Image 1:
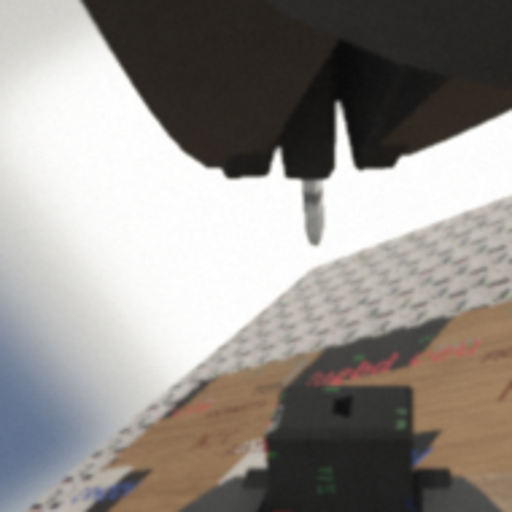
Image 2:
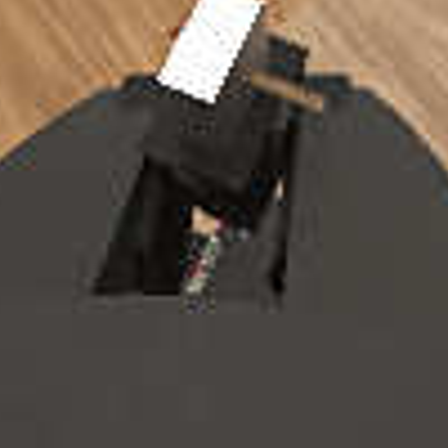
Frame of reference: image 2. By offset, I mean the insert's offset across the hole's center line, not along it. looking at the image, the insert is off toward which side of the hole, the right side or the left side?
the left side
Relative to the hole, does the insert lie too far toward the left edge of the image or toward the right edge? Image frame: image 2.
It lies too far toward the left edge.
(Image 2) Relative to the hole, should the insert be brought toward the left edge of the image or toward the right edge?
It should be brought toward the right edge.
